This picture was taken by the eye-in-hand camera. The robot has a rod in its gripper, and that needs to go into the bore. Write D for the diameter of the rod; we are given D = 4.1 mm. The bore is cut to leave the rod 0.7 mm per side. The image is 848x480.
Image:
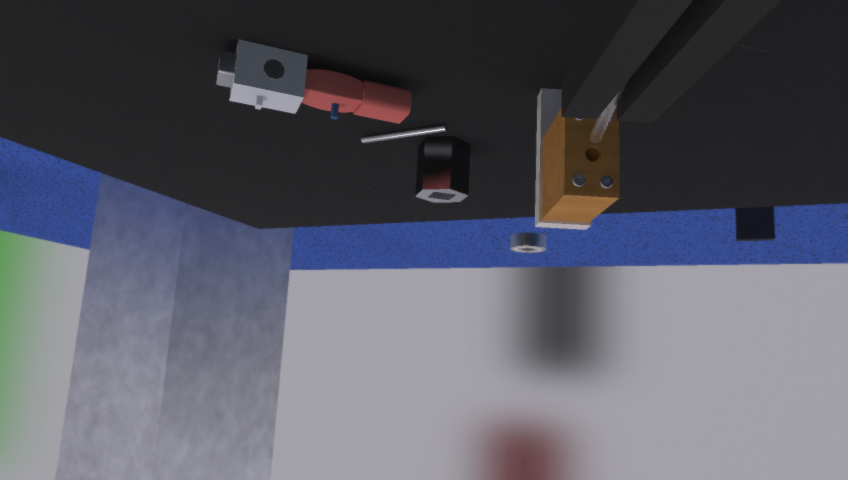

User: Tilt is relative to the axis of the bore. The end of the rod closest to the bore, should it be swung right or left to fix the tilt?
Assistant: It should be swung left.

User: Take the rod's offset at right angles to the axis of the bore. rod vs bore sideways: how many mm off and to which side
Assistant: 1.8 mm, left

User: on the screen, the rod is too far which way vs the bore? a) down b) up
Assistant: b

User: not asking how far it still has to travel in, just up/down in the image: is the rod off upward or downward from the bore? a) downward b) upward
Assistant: b
